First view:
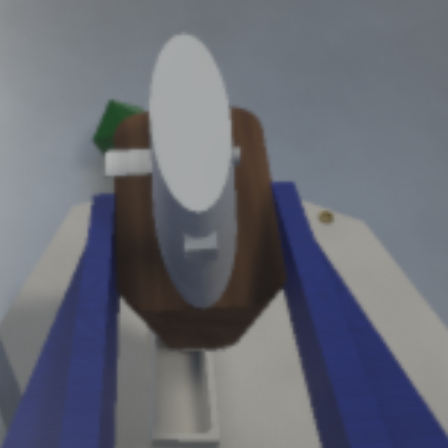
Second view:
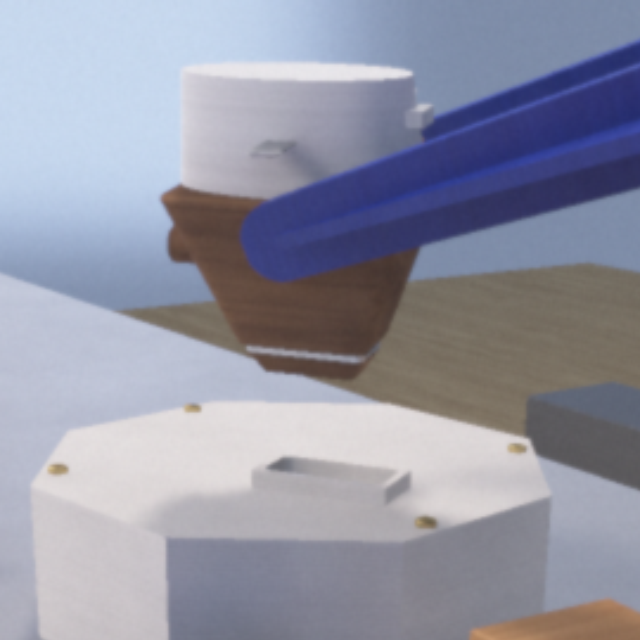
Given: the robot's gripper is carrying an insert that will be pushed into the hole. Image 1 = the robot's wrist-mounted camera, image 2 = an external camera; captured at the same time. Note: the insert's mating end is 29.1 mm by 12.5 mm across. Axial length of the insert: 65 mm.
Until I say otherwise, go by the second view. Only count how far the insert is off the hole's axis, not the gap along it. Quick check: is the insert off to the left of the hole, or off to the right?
It's off to the left.
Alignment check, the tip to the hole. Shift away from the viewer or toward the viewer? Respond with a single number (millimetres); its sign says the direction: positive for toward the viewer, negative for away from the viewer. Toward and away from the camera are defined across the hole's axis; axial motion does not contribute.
3.0
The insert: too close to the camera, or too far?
Too far
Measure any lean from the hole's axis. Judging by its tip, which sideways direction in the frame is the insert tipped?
Right
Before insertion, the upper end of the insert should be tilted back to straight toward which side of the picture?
Right
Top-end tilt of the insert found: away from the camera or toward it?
The top end is tilted 9° toward the camera.
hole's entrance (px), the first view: (182, 380)
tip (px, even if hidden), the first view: (199, 312)
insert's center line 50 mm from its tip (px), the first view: (192, 168)
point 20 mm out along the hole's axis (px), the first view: (194, 335)
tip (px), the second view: (315, 368)
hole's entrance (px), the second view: (331, 469)
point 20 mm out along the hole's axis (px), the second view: (332, 384)
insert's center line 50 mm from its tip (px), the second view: (299, 145)
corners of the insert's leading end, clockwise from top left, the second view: (261, 371), (279, 356), (368, 365), (352, 381)
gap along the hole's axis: 23.0 mm
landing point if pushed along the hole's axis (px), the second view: (314, 465)
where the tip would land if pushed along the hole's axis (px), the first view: (185, 364)
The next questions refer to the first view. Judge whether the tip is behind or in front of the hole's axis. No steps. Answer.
behind
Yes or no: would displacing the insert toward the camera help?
Yes
